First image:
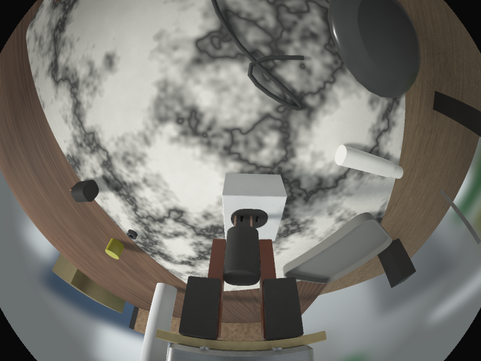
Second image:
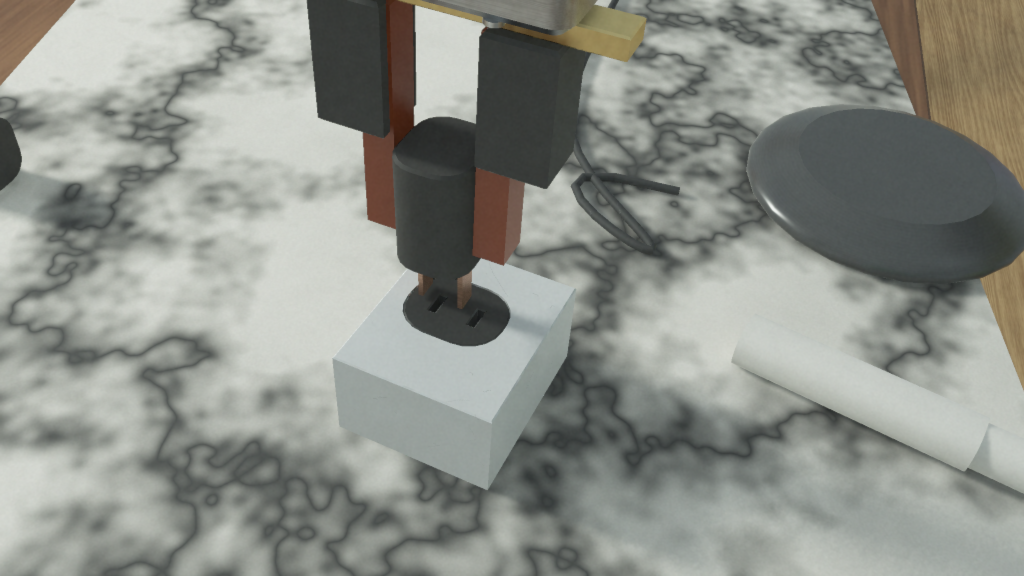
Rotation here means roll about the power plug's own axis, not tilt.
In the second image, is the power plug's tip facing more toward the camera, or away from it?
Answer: Away
